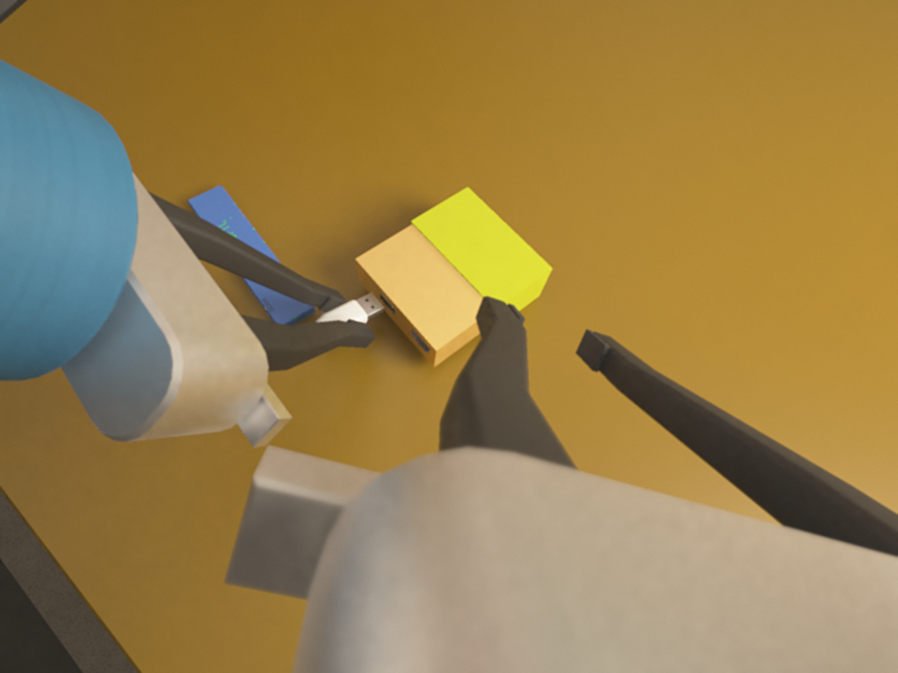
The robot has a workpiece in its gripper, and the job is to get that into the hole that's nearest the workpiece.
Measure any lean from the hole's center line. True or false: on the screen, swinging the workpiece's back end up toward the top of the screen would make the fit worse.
True
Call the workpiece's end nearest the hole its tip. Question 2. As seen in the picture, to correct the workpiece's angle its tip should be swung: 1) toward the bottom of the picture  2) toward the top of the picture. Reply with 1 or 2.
2
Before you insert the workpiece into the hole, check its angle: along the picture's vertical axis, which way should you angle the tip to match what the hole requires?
Up
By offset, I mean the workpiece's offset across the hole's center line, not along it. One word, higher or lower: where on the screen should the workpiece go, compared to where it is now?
lower
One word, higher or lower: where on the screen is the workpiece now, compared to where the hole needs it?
higher
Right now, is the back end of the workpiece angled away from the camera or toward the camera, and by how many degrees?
Toward the camera, 10 degrees
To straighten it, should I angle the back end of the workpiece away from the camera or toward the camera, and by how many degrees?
Away from the camera, 10 degrees
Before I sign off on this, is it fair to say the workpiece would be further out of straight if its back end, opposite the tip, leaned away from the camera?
No
